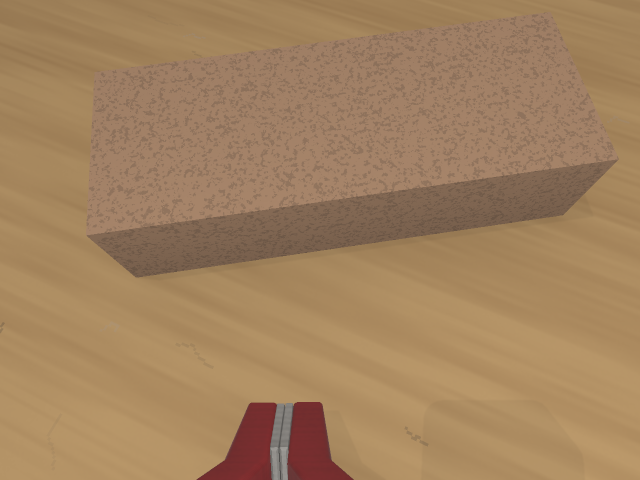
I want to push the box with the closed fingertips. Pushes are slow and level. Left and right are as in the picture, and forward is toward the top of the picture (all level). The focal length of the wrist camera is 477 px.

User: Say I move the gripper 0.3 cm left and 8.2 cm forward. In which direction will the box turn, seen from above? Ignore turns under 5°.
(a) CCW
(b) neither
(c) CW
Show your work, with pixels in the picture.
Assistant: The push goes from [286, 432] to [283, 135].
In the picture, it goes mostly up.
The center of mass is at [339, 147]. Projected to the push's height, it's at [339, 154].
The push's line passes left of the center of mass.
Pushing up, left of the center of mass, turns it clockwise.
Answer: c
